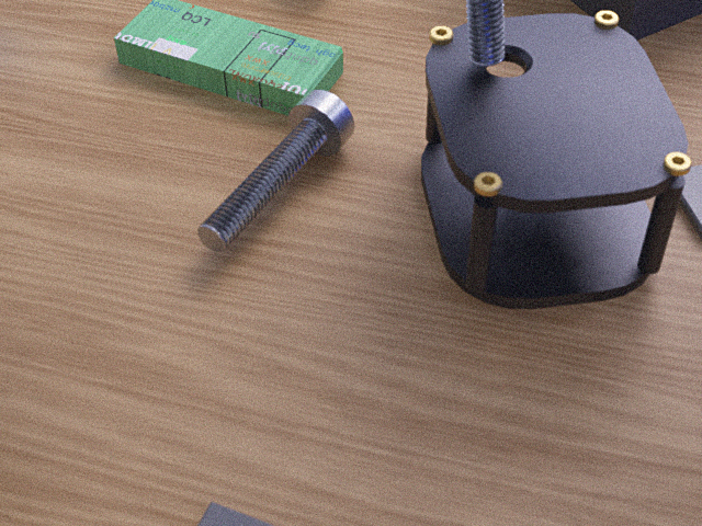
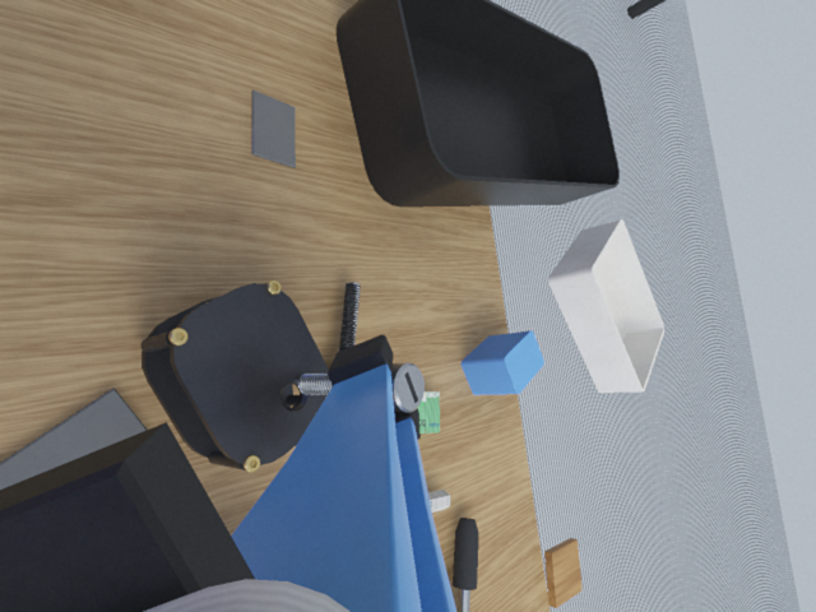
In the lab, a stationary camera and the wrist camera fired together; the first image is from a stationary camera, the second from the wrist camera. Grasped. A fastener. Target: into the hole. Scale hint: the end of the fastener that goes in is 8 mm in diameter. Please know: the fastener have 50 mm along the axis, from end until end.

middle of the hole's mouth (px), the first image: x=506, y=60
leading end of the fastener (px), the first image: x=486, y=57
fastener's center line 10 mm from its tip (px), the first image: x=485, y=17
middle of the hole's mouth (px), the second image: x=294, y=395
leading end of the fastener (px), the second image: x=306, y=383
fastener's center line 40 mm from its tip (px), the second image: x=387, y=386
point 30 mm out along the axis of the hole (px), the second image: x=343, y=393
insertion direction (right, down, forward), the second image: [-0.70, 0.15, 0.70]
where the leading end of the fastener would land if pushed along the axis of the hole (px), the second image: x=302, y=384
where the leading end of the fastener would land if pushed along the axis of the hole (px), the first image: x=485, y=67
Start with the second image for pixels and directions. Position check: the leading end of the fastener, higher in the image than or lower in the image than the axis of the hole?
higher
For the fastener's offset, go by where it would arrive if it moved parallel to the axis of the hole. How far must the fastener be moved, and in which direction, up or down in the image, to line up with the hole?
4 mm down
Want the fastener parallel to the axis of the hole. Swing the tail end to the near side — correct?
yes
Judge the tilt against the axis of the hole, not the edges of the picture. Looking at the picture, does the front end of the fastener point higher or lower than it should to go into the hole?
higher
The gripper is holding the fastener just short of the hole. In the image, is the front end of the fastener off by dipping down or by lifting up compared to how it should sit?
up
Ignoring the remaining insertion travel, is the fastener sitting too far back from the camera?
Yes.
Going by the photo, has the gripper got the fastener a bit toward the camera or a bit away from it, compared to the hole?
A bit away from the camera, 4 mm.
